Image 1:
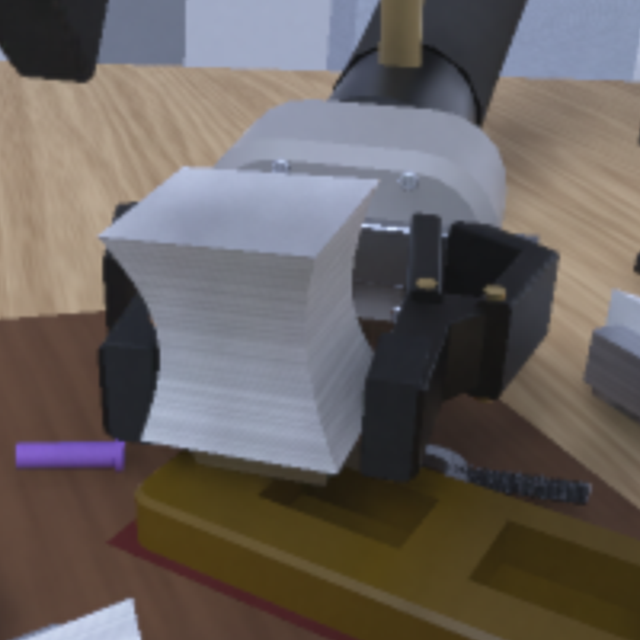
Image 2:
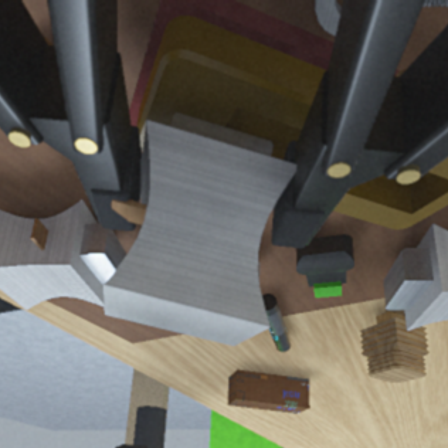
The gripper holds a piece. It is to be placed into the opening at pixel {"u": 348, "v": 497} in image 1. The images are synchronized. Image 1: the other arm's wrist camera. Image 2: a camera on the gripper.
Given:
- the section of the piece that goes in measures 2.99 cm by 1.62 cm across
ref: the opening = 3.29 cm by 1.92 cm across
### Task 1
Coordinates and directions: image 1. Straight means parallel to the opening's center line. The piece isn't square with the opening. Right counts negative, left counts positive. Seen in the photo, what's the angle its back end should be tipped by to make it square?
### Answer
-7°
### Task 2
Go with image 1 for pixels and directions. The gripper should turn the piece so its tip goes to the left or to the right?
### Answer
So the tip goes to the left.
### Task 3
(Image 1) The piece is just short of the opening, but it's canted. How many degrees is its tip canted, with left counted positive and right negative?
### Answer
-7°
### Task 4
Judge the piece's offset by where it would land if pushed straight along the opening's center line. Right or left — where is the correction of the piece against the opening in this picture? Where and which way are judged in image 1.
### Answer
Right
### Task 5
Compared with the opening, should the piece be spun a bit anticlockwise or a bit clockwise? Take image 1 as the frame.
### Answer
clockwise
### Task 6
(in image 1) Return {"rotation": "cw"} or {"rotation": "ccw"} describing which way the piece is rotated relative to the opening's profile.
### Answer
{"rotation": "ccw"}
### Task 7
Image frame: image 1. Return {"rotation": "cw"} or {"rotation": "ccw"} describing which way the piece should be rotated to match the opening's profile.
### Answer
{"rotation": "cw"}
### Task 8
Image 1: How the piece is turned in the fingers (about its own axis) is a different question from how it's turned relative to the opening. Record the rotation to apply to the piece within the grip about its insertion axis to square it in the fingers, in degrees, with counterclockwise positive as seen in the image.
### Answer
+9°
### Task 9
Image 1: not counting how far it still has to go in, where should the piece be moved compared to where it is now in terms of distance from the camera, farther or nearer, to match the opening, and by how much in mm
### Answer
nearer, 8.0 mm
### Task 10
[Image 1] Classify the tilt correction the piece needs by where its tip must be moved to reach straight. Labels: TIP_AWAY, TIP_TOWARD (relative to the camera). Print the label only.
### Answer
TIP_TOWARD
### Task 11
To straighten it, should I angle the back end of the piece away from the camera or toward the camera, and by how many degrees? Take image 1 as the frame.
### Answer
Away from the camera, 3 degrees
